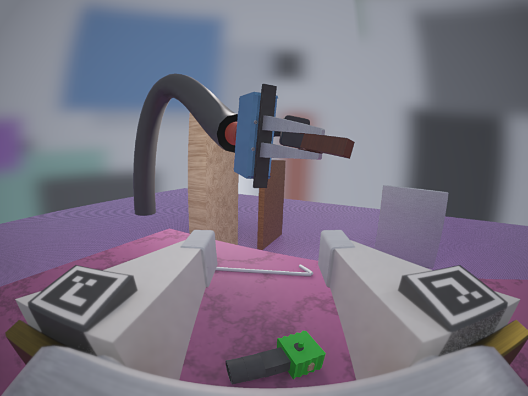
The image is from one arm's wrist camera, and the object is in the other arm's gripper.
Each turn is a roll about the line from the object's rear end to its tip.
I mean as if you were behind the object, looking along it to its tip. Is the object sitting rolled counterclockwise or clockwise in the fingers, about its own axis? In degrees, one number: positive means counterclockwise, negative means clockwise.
13
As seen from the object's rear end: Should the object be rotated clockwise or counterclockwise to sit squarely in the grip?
clockwise
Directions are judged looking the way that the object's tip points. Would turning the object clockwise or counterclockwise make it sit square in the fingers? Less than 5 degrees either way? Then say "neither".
clockwise
